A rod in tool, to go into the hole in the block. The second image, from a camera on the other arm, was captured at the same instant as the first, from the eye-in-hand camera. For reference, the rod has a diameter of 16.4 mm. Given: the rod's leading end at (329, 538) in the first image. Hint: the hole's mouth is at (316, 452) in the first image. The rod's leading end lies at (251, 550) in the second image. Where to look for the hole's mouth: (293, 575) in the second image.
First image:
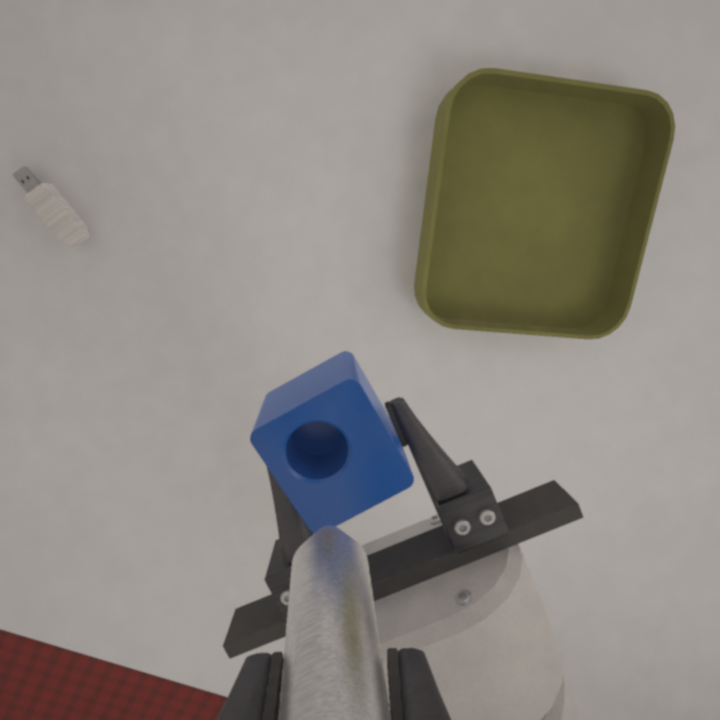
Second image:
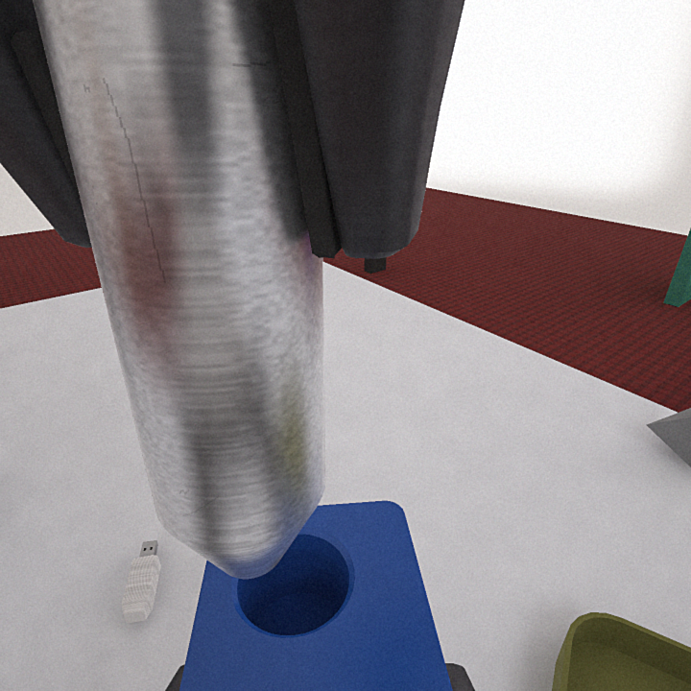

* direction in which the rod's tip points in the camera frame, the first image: [-0.08, -0.25, 0.97]

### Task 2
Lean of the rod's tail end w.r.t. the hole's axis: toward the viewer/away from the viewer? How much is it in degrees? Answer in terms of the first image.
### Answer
0 deg

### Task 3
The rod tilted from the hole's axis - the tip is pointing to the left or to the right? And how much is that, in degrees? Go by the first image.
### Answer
1 deg left

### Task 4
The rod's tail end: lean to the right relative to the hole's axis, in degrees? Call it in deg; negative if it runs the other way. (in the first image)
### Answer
1
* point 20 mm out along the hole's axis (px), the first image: (315, 491)
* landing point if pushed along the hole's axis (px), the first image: (328, 492)
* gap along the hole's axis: 21 mm
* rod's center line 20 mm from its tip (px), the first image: (331, 601)
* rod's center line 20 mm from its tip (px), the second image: (232, 392)

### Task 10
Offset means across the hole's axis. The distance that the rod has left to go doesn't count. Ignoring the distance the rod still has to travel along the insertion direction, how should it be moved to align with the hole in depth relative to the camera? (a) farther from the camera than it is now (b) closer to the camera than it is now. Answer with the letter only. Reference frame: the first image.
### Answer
b

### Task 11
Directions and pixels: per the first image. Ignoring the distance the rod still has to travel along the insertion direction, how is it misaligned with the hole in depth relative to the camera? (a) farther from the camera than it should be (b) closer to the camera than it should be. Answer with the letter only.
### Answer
a
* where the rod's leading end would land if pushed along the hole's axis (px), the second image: (266, 662)
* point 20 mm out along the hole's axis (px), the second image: (285, 474)
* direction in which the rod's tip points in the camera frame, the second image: [-0.01, 0.90, 0.44]
